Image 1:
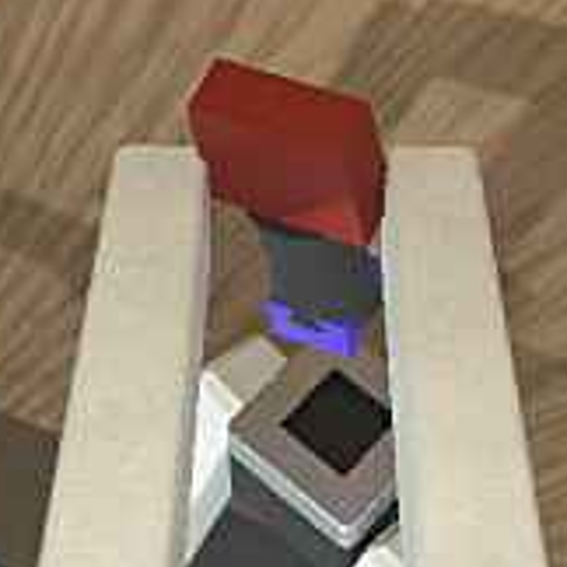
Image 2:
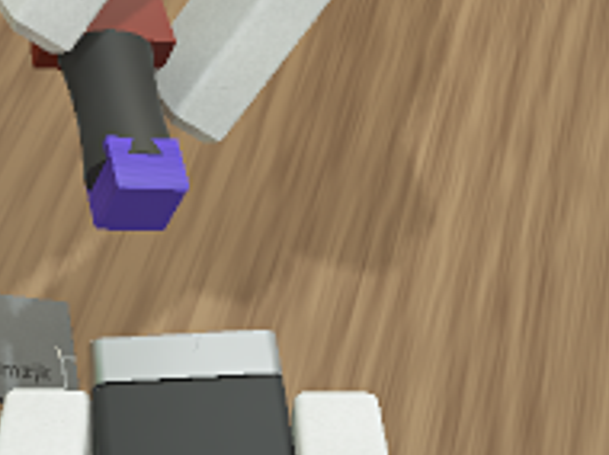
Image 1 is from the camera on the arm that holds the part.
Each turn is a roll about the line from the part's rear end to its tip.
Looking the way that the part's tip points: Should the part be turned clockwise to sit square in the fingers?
No
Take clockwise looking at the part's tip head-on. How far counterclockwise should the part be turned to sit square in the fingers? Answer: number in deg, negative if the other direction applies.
-25
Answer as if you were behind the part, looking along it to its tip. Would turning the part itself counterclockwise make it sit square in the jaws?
Yes
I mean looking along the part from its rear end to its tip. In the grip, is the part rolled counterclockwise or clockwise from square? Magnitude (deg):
Clockwise, 25 degrees
